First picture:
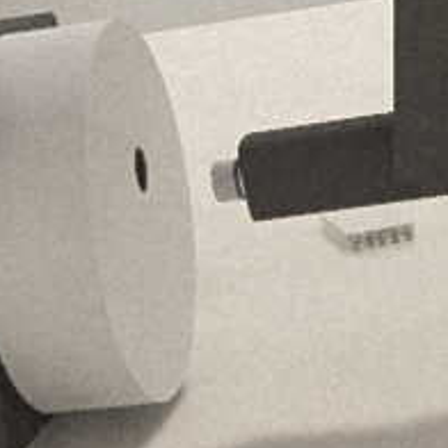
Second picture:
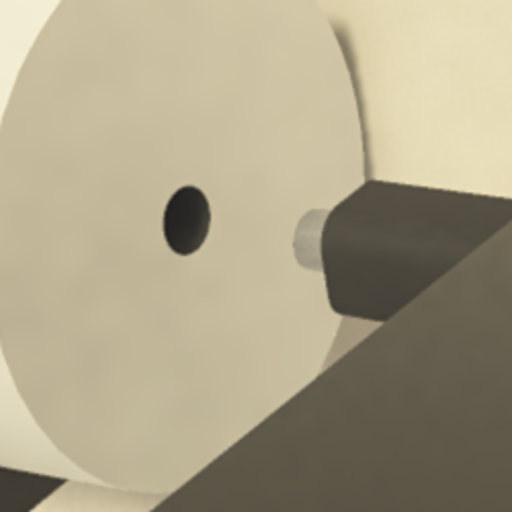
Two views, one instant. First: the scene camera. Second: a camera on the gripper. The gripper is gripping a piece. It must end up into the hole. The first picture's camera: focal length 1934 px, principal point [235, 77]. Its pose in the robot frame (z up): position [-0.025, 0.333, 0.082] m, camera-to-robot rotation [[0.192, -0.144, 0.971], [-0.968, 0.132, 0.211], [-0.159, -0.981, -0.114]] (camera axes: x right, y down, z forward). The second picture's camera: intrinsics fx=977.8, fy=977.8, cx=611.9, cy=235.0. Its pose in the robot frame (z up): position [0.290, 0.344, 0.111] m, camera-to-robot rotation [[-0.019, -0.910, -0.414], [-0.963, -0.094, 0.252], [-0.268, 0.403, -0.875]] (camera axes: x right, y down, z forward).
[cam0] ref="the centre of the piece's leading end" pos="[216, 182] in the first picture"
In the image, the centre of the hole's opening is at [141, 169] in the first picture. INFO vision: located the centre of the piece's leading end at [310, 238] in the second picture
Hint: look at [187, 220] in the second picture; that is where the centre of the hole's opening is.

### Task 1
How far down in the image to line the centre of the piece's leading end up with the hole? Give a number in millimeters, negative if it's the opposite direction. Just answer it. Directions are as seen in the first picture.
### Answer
-3
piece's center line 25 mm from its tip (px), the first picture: [381, 158]
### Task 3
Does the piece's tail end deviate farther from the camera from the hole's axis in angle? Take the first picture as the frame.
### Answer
no
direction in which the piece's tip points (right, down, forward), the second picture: [-0.96, -0.14, 0.26]
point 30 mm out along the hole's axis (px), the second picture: [466, 250]
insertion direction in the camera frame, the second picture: [-0.96, -0.09, 0.25]
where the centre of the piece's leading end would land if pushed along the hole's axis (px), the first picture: [141, 191]
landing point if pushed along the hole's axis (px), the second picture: [210, 227]
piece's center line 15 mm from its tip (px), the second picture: [447, 260]
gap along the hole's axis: 12 mm
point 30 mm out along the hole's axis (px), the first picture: [336, 144]
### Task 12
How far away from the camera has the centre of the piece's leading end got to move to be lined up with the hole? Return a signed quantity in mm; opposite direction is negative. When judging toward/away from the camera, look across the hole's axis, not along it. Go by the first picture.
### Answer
2
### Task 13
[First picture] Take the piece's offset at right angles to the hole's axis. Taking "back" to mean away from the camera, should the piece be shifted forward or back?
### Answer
back
